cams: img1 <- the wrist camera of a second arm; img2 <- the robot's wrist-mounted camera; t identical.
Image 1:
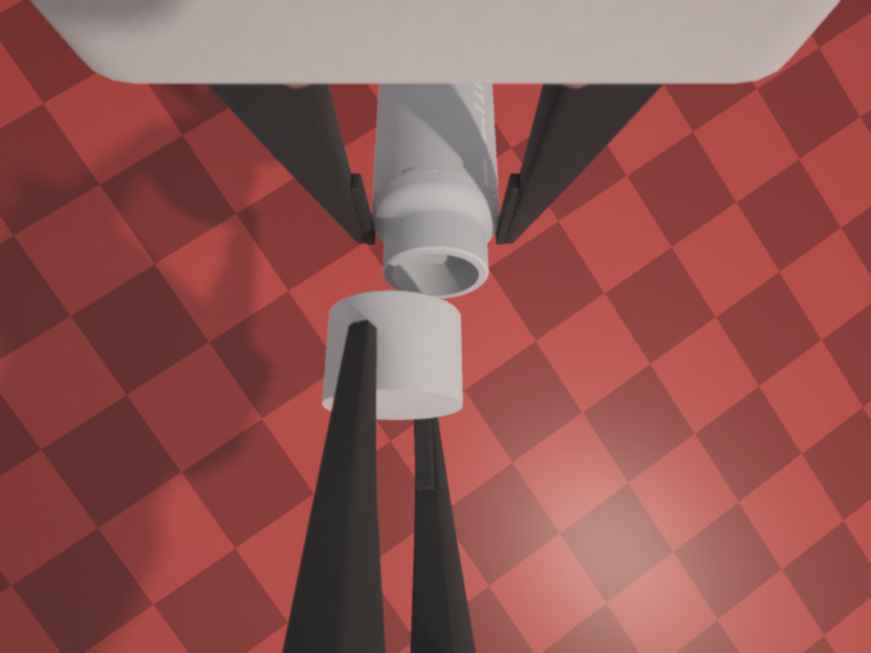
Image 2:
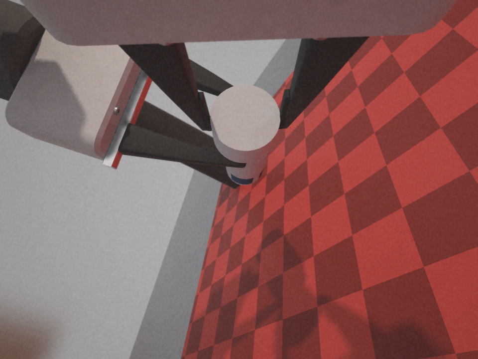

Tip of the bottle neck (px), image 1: (435, 276)
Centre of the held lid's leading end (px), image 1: (395, 317)
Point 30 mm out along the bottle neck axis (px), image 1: (435, 388)
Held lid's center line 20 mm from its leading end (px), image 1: (393, 396)
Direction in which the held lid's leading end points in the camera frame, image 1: [0.00, -0.93, 0.36]
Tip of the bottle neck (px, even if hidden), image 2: (248, 125)
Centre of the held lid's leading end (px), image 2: (243, 133)
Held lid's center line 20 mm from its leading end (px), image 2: (245, 119)
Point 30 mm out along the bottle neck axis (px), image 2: (250, 101)
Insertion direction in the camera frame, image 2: [0.00, 0.19, 0.98]
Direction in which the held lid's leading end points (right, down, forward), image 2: [-0.03, 0.19, 0.98]
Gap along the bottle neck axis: 11.7 mm
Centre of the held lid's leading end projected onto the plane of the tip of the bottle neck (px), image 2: (242, 141)
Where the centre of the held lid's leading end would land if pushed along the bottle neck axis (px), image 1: (396, 275)
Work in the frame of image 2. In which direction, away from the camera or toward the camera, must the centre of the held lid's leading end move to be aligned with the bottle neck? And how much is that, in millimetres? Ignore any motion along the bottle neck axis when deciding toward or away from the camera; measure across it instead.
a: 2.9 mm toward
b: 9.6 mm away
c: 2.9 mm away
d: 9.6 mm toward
b
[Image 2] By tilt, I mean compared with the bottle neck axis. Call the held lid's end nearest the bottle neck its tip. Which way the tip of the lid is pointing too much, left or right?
It points too much to the left.
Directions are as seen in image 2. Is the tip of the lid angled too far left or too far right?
Too far left
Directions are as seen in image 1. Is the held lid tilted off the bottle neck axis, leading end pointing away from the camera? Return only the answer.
No
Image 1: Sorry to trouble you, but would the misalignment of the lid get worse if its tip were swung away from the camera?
No
